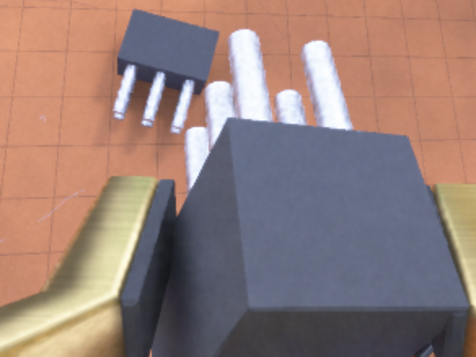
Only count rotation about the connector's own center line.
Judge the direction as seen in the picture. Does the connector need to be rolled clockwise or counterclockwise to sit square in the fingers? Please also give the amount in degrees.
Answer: counterclockwise, 22°
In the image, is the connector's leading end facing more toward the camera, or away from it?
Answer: away
